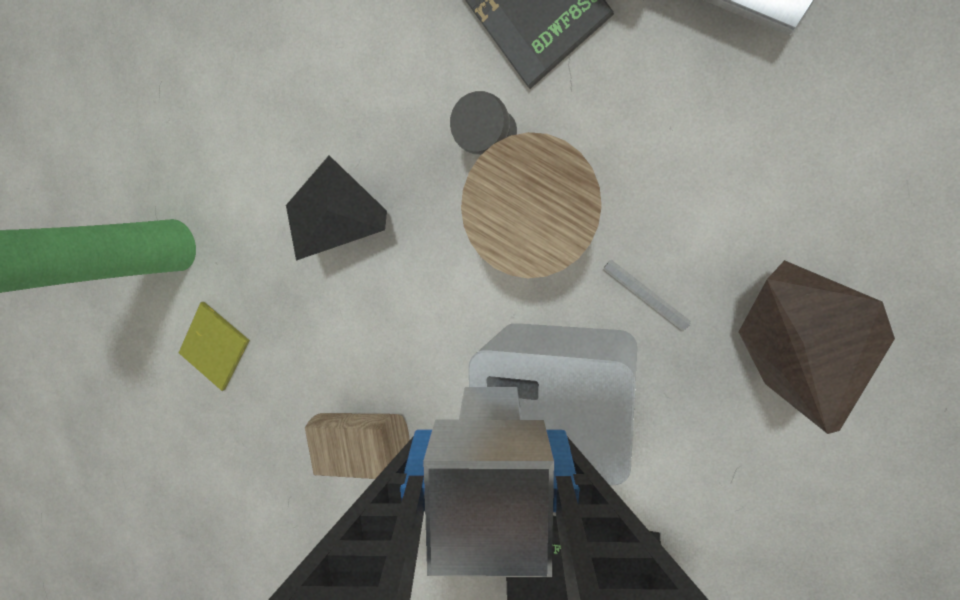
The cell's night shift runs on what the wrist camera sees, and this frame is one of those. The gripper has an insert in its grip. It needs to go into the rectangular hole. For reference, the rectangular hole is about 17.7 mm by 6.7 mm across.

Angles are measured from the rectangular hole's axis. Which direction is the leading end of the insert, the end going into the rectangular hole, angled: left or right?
left
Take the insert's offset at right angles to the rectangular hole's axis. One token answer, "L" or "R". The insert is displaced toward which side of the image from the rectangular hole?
L
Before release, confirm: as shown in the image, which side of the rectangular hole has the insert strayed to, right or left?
Left
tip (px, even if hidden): (490, 395)
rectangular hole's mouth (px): (512, 388)
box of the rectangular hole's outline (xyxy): [486, 375, 538, 400]
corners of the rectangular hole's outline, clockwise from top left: (486, 375), (538, 381), (538, 400), (486, 394)
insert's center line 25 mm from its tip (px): (490, 429)
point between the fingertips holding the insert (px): (490, 440)
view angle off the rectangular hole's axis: 26°
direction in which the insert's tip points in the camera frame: [0.02, -0.17, 0.98]
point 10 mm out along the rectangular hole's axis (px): (504, 399)
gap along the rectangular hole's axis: 8.2 mm
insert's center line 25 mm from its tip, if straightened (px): (463, 429)
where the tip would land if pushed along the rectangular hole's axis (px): (498, 386)
